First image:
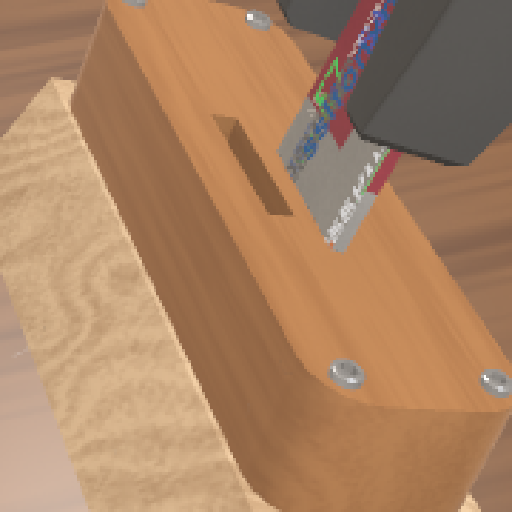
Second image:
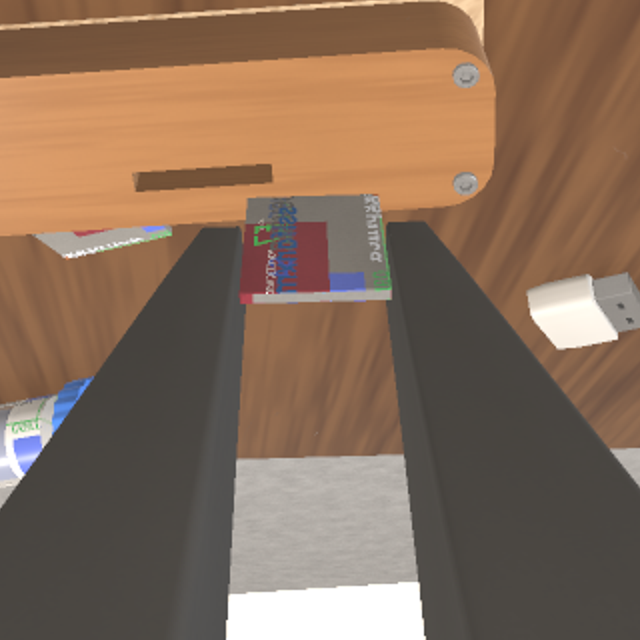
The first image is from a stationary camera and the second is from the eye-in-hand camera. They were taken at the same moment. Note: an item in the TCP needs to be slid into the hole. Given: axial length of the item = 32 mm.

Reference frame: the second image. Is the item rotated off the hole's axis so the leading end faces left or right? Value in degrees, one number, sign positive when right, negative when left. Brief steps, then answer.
Leading end at [313, 200]
30 mm back along its center line: [315, 290]
If it were straight, that would be at [317, 308]
The difference has a component of 2.7 px left
At about 6.25 px/mm, that's 2.7 / 6.25 = 0.4 mm
Its rear end leans asin(0.4 / 30) = 1° that way, so its leading end points right
Answer: +1
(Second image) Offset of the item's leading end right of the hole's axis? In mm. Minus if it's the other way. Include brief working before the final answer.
Leading end at [313, 200], hole at [202, 177]
Gap along the axis ≈ 7.5 mm
Pushed straight in, it lands at [312, 177]
Its miss has a component of 109.2 px right
Scale that way ≈ 5.28 px/mm
Offset = 109.2 / 5.28 = 20.7 mm
Answer: +20.7
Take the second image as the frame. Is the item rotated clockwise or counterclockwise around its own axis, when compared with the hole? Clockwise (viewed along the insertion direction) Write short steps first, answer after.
Across its leading end, its midline runs from [247, 202] to [378, 198]
Matched to the hole, that would run from [248, 204] to [378, 196]
So it's rolled about 2° clockwise
Answer: clockwise
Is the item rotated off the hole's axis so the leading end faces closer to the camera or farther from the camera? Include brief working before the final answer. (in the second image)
If it were straight, the item would be seen about 35° from end-on
It's seen about 28° from end-on
Its rear end leans 35 - 28 = 7° closer to the camera, so its leading end points farther from the camera
Answer: farther
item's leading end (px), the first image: [308, 201]
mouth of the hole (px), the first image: [251, 163]
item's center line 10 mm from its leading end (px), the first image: [342, 142]
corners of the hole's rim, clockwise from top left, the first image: [211, 114], [236, 118], [295, 216], [267, 213]
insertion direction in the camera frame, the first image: [-0.40, 0.80, 0.44]
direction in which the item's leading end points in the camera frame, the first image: [-0.49, 0.79, 0.37]
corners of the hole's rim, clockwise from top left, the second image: [131, 172], [271, 163], [273, 182], [135, 192]
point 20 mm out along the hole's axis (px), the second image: [195, 242]
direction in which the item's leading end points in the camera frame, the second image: [-0.02, -0.39, 0.92]
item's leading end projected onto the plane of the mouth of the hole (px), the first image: [289, 244]
